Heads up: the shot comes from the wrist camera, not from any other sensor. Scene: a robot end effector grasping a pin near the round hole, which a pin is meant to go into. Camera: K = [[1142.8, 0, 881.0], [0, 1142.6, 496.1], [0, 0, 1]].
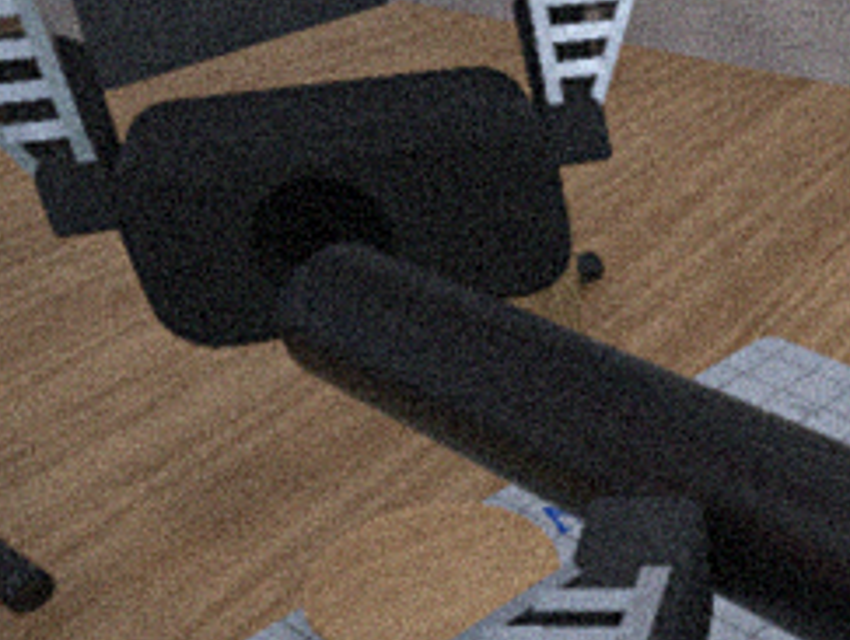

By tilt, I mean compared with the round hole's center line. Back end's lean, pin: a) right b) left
a
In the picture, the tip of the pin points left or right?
left
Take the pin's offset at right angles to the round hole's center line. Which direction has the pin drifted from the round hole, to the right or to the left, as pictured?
It has drifted to the right.
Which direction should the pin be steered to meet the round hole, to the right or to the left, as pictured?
It should be steered to the left.
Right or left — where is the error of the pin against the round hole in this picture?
Right
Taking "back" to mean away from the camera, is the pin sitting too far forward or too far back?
too far forward
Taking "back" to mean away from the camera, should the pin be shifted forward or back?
back
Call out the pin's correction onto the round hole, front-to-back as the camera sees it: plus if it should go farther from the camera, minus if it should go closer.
+2 mm
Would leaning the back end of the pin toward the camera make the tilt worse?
Yes
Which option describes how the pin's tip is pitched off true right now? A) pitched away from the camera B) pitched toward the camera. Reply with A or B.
A
